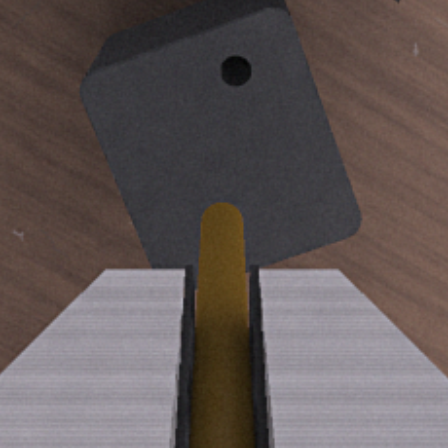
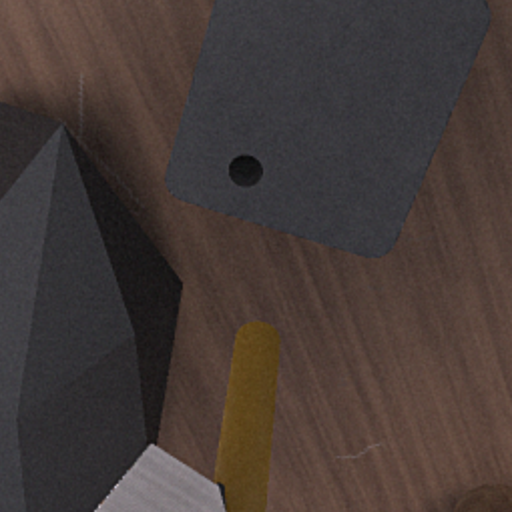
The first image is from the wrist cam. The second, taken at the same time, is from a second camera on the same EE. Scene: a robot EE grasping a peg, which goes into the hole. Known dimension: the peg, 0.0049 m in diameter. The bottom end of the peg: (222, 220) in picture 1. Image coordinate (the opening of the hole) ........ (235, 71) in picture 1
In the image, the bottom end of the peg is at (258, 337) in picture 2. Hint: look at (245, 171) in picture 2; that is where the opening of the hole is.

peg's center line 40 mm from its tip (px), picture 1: (222, 395)
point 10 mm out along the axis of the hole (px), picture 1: (236, 84)
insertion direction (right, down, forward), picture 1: [0.00, -0.27, 0.96]
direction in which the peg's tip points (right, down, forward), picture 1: [0.00, -0.27, 0.96]
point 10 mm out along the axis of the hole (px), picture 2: (240, 197)
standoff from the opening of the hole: 55.3 mm
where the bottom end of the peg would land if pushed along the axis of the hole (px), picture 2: (280, 151)
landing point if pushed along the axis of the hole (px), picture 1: (222, 105)
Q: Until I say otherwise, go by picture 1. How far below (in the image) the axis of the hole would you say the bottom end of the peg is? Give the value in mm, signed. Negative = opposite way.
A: 5.9
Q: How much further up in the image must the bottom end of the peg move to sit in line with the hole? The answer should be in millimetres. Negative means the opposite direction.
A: 5.9
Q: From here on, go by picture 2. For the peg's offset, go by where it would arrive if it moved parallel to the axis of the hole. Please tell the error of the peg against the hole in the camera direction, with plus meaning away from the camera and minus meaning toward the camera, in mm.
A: -4.0 mm
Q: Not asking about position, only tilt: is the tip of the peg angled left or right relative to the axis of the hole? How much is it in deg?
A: 0°
